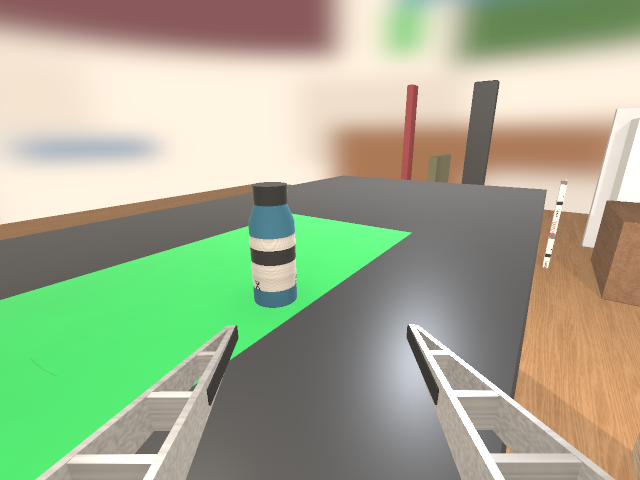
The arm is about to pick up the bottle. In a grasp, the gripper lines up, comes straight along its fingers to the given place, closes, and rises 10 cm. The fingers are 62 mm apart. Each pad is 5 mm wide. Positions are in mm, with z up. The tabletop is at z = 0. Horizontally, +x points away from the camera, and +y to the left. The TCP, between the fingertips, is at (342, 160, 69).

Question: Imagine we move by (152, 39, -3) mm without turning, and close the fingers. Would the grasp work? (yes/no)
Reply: yes

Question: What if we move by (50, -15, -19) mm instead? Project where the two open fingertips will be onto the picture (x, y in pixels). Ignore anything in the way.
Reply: (291, 308) and (407, 307)

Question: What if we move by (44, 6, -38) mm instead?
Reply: (253, 345) and (368, 344)

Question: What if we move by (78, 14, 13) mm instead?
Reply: (245, 236) and (350, 235)

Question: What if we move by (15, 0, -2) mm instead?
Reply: (247, 314) and (396, 314)
